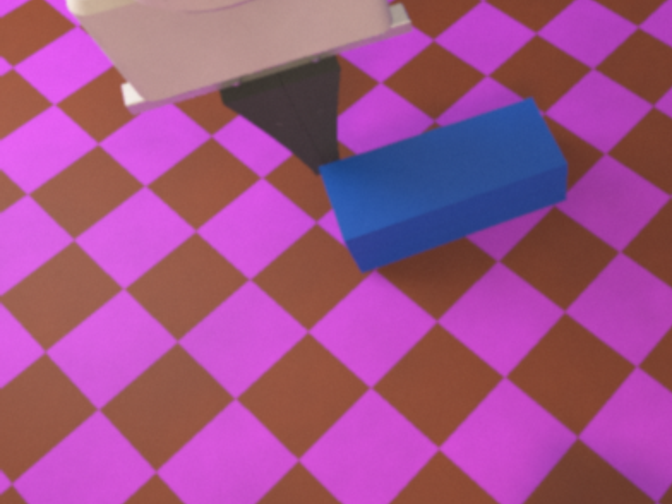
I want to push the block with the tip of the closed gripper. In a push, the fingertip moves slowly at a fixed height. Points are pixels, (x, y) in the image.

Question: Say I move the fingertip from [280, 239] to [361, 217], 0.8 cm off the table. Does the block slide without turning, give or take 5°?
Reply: Yes
